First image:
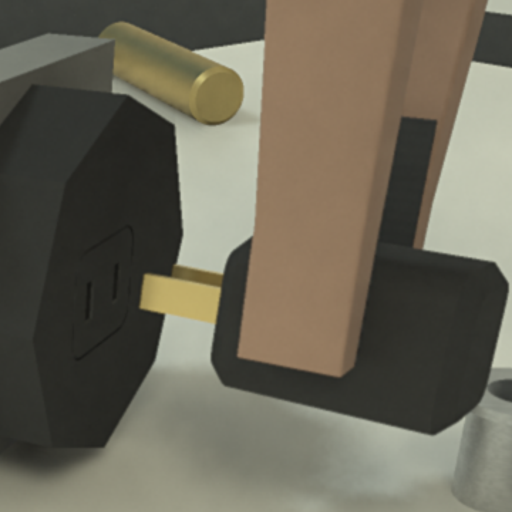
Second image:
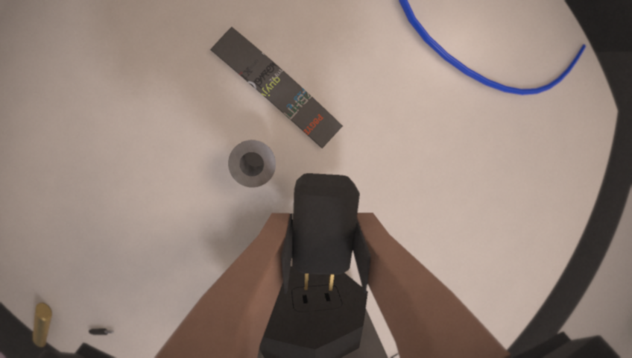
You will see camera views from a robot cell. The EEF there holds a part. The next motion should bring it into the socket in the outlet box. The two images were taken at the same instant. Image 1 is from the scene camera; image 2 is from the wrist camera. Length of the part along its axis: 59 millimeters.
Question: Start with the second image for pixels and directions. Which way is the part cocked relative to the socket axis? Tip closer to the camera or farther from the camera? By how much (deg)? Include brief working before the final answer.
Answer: Tip at [318, 287]
50 mm back along its center line: [325, 198]
If it were straight, that would be at [318, 198]
The difference has a component of 0.5 px farther from the camera
At about 0.78 px/mm, that's 0.5 / 0.78 = 0.6 mm
Its tail end leans asin(0.6 / 50) = 1° that way, so its tip points closer to the camera
Answer: closer, 1°
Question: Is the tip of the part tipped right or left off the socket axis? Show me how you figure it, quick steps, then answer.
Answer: Tip at [318, 287]
50 mm back along its center line: [325, 198]
If it were straight, that would be at [318, 198]
The difference has a component of 6.5 px right
At about 2.25 px/mm, that's 6.5 / 2.25 = 2.9 mm
Its tail end leans asin(2.9 / 50) = 3° that way, so its tip points left
Answer: left
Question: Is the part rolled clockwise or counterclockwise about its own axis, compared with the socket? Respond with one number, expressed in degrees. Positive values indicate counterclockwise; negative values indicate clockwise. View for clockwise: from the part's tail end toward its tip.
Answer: -8
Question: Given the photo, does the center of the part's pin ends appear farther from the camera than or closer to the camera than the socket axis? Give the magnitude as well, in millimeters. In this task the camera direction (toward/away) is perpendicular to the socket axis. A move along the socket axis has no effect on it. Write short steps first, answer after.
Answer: The second image: tip at [318, 287], socket at [316, 297]
The first image: tip at [156, 285], socket at [103, 292]
Let g be the gap along the axis, d the offset away from the second image's camera, and s the offset to the right in the second image
s ≈ 0.9 mm
In the second image it looks 5.8 mm out along the axis: 0.74 g + 0.67 d = 5.8
In the first image it looks -3.0 mm across the axis (down is positive): 0.98 d + 0.21 s = -3.0
Solving: g = 10.8 mm, d = -3.3 mm
Answer: closer, 3.3 mm
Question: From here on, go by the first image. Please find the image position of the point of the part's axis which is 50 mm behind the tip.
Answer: [429, 340]
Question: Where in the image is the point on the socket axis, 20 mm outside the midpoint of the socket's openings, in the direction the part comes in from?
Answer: [203, 310]
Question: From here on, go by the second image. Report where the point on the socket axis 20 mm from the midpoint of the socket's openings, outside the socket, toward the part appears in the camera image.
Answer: [316, 269]
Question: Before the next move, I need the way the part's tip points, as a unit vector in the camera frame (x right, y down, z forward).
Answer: [-0.06, 0.97, 0.24]
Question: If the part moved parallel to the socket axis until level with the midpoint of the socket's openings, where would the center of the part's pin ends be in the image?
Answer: [317, 301]
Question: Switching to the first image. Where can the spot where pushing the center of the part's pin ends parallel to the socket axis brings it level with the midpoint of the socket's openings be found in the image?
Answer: [103, 275]
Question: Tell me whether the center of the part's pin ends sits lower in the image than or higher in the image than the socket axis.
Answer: higher
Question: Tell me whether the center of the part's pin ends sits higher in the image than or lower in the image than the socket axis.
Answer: higher
